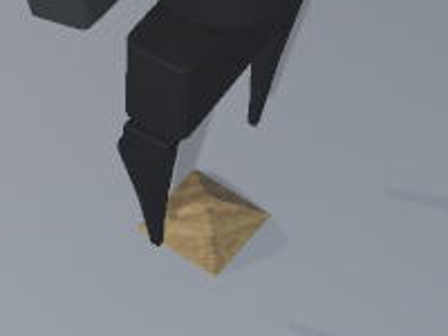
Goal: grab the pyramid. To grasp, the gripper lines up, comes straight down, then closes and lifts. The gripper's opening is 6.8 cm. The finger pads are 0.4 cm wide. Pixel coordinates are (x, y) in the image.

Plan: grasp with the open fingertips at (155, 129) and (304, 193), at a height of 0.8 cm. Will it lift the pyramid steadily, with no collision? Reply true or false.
false
